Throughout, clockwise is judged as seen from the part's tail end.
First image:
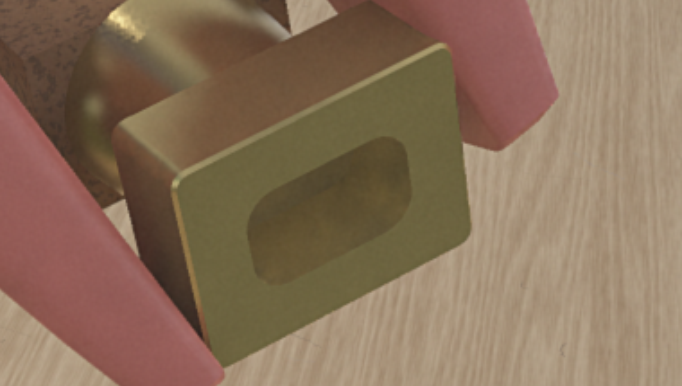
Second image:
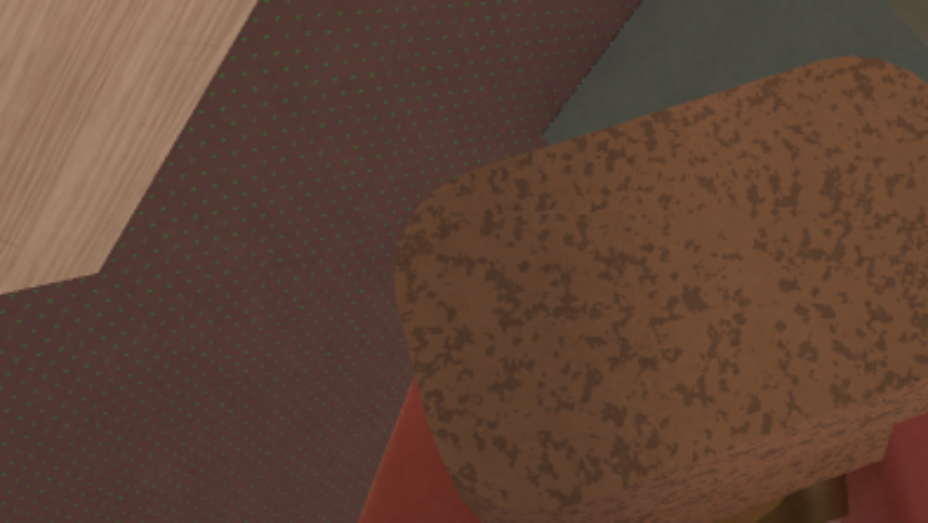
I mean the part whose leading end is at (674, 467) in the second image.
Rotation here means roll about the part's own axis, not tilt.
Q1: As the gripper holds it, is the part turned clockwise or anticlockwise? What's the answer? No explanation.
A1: anticlockwise
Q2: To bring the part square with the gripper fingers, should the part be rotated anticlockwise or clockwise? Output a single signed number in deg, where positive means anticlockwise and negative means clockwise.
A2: -17
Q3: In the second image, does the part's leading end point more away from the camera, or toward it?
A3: away
